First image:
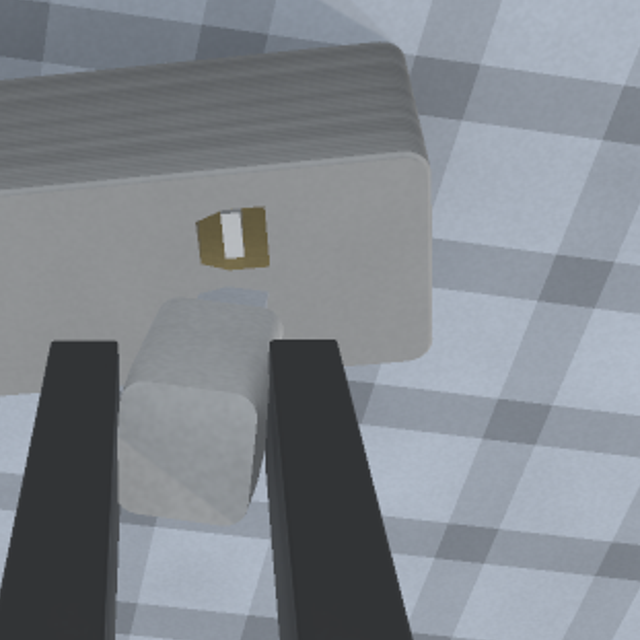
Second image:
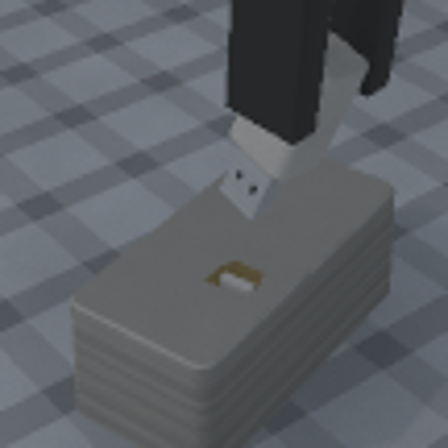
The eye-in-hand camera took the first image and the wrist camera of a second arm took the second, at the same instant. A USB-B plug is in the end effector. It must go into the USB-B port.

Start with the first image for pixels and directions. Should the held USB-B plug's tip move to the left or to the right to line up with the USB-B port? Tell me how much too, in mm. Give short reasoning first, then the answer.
Tip at [231, 322], USB-B port at [232, 240]
Gap along the axis ≈ 17.1 mm
Pushed straight in, it lands at [226, 227]
Its miss has a component of 6.0 px to the left
Scale that way ≈ 8.72 px/mm
Offset = 6.0 / 8.72 = 0.7 mm
=> 0.7 mm right

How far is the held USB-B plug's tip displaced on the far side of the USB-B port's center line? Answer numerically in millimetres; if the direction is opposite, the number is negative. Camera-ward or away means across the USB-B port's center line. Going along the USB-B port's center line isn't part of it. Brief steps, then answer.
The first image: tip at [231, 322], USB-B port at [232, 240]
The second image: tip at [248, 200], USB-B port at [237, 277]
Let g be the gap along the axis, d the offset away from the first image's camera, and s the offset to the right in the first image
s ≈ -0.7 mm
In the first image it looks 8.7 mm out along the axis: 0.6 g + 0.8 d = 8.7
In the second image it looks 1.9 mm across the axis (right is positive): -0.79 d - 0.61 s = 1.9
Solving: g = 17.0 mm, d = -1.9 mm
=> -1.9

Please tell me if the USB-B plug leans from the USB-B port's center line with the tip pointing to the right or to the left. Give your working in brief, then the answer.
Tip at [231, 322]
30 mm back along its center line: [190, 435]
If it were straight, that would be at [241, 530]
The difference has a component of 44.7 px to the left
At about 11.1 px/mm, that's 44.7 / 11.1 = 4.0 mm
Its tail end leans asin(4.0 / 30) = 8° that way, so its tip points to the right
=> right

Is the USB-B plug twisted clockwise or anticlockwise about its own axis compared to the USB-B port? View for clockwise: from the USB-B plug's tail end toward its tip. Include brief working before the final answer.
Across its tip, its midline runs from [197, 318] to [265, 326]
Matched to the USB-B port, that would run from [197, 323] to [265, 321]
So it's rolled about 9° clockwise
=> clockwise

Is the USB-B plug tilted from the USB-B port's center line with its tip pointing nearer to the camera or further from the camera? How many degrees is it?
20° further

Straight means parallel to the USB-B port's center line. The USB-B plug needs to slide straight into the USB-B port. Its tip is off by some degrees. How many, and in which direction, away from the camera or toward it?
20 degrees, away from the camera.
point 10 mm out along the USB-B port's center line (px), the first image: [235, 294]
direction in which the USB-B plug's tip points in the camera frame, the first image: [0.16, -0.34, 0.93]
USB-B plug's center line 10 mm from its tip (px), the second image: [269, 158]
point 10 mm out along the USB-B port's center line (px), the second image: [237, 231]
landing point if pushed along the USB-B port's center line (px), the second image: [248, 280]

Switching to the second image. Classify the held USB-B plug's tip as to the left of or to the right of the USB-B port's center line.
right

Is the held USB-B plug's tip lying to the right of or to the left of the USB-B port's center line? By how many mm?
1.9 mm right
